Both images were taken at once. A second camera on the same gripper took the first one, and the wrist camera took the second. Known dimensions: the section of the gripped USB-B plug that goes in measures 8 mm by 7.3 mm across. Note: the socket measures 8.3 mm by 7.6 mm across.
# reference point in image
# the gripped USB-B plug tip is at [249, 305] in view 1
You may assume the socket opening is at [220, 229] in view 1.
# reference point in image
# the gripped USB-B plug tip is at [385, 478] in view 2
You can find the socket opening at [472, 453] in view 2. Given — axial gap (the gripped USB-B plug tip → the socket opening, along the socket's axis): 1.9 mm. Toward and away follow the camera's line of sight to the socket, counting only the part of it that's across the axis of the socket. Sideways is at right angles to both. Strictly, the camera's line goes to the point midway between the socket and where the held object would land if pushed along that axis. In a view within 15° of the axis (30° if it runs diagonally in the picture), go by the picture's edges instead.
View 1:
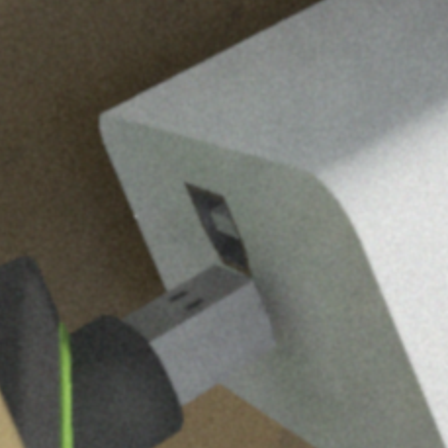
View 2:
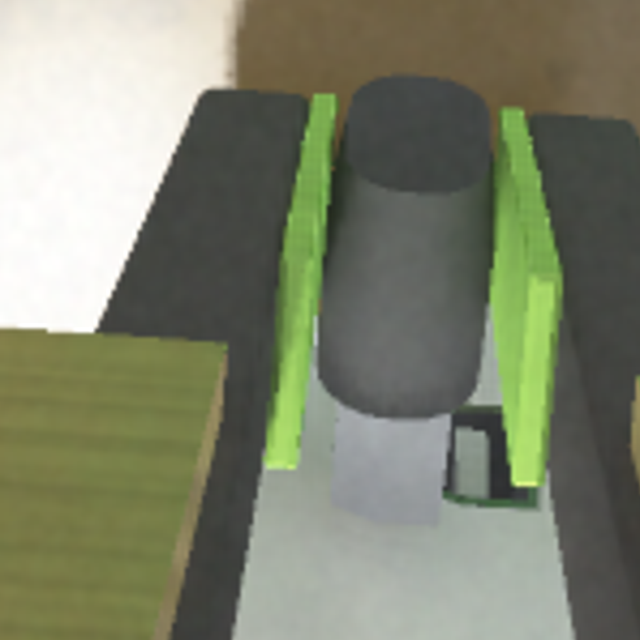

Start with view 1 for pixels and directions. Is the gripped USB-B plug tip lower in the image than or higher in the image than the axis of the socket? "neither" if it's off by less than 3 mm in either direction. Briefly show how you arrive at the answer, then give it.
Leading end at [249, 305], socket at [220, 229]
Gap along the axis ≈ 1.9 mm
Pushed straight in, it lands at [265, 295]
Its miss has a component of 79.7 px down in the image
Scale that way ≈ 10.65 px/mm
Offset = 79.7 / 10.65 = 7.5 mm
Answer: lower

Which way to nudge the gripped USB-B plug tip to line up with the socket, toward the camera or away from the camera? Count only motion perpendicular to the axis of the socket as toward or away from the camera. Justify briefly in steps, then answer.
View 1: leading end at [249, 305], socket at [220, 229]
View 2: leading end at [385, 478], socket at [472, 453]
Let g be the gap along the axis, d the offset away from view 1's camera, and s the offset downward in view 1
s ≈ 7.5 mm
In view 1 it looks 1.1 mm out along the axis: 0.95 g + 0.3 d - 0.01 s = 1.1
In view 2 it looks -5.6 mm across the axis (right is positive): -0.46 d - 0.89 s = -5.6
Solving: g = 2.0 mm, d = -2.3 mm
Answer: away
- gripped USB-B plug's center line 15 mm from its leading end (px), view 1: [117, 385]
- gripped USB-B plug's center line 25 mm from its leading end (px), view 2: [413, 187]
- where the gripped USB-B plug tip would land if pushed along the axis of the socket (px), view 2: [383, 498]

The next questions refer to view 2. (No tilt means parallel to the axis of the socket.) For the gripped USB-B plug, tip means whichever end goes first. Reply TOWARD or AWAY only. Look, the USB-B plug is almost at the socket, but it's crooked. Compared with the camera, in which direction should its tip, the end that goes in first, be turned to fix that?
TOWARD
